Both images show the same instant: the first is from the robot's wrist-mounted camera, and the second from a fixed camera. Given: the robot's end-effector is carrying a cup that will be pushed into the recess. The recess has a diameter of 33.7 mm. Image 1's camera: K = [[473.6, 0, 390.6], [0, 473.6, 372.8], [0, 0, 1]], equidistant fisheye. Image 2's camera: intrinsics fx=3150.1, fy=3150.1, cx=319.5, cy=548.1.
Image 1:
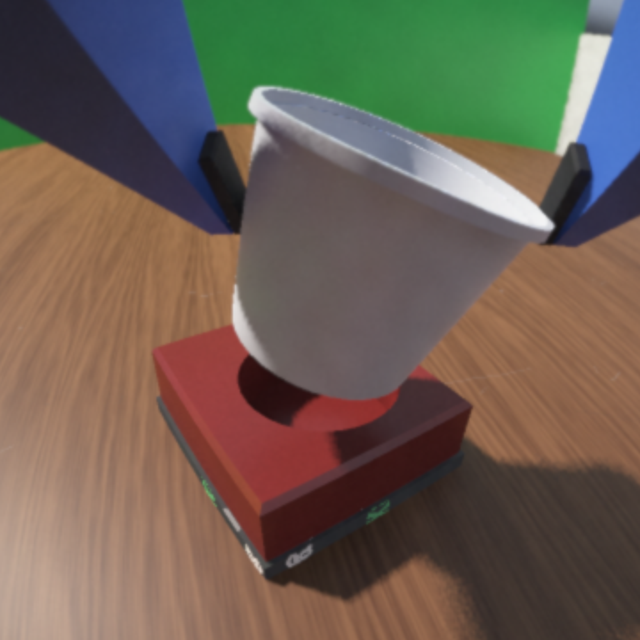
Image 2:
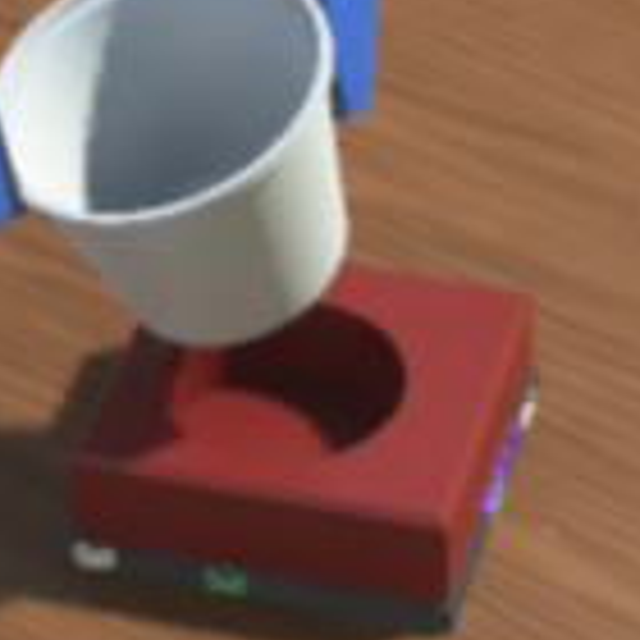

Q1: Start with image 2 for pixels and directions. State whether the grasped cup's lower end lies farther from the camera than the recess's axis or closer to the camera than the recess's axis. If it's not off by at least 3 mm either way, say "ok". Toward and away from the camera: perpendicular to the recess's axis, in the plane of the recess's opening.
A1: Farther
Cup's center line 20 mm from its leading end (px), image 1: (370,229)
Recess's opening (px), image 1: (319,374)

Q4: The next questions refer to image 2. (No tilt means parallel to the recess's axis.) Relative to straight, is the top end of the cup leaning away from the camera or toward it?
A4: It leans 9 degrees toward the camera.

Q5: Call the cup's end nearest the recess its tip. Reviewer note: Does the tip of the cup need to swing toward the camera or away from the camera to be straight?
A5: The tip needs to swing 9° toward the camera.
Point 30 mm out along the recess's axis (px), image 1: (328,235)

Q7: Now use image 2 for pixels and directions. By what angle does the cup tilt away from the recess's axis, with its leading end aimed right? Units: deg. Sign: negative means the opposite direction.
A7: 15

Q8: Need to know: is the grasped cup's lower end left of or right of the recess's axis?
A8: Left

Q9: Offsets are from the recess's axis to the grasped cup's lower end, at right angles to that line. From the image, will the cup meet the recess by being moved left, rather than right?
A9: No
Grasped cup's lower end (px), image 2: (232,252)
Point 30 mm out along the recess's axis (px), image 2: (276,206)
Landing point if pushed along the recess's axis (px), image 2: (238,343)
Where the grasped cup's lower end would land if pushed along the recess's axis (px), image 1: (319,406)
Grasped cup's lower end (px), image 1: (323,333)
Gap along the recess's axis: 16 mm
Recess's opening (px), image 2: (284,379)
